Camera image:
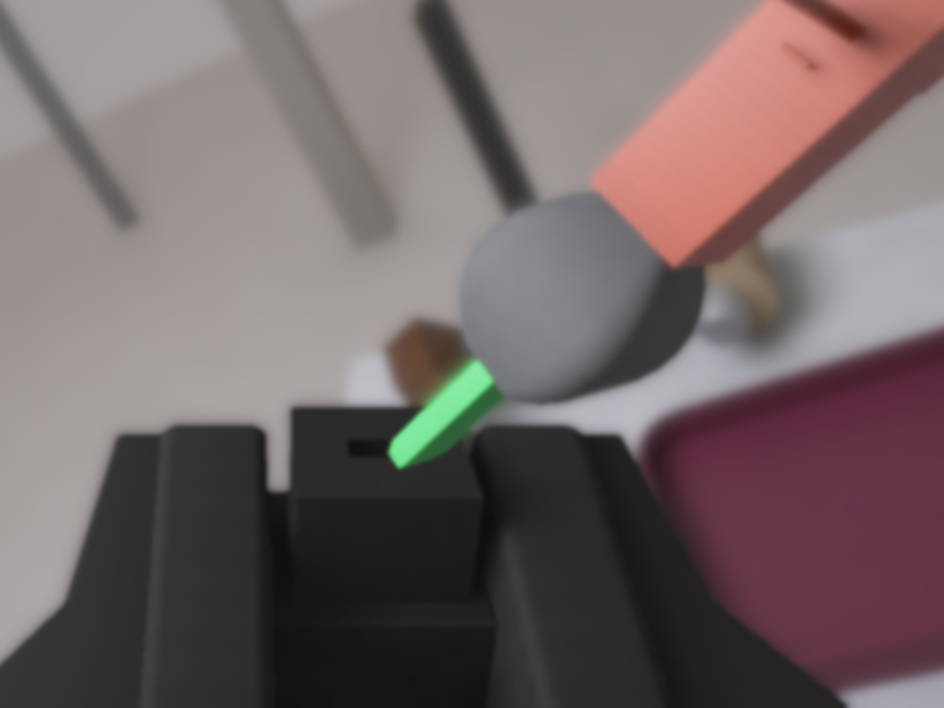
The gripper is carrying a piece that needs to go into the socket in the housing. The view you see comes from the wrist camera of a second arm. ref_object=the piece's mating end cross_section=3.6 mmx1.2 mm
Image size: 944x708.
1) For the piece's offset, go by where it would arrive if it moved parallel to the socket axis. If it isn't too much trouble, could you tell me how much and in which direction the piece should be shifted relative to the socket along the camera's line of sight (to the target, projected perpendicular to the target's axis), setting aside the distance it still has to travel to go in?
10.2 mm away from the camera

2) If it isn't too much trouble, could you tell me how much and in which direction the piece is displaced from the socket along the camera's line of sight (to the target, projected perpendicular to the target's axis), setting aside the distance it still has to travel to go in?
10.2 mm toward the camera

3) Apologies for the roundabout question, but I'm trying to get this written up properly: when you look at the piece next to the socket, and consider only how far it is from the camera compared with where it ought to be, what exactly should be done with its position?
Move it farther from the camera

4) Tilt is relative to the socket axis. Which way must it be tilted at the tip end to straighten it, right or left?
right

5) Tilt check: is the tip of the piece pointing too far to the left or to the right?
left

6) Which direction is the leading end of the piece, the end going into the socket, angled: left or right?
left

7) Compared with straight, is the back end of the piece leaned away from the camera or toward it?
Toward the camera

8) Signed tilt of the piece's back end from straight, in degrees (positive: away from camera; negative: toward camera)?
-3°

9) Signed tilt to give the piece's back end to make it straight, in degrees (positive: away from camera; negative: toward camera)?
+3°

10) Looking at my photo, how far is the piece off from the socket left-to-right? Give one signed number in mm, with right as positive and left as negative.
+1.7 mm

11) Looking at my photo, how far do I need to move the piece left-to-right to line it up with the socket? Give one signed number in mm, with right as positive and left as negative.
-1.7 mm

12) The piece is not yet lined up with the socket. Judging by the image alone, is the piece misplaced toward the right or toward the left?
Toward the right

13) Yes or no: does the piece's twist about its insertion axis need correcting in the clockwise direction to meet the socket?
Yes

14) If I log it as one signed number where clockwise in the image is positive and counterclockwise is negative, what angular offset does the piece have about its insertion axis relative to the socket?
-36°

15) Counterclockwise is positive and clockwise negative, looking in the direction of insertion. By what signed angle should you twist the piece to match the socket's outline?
-36°
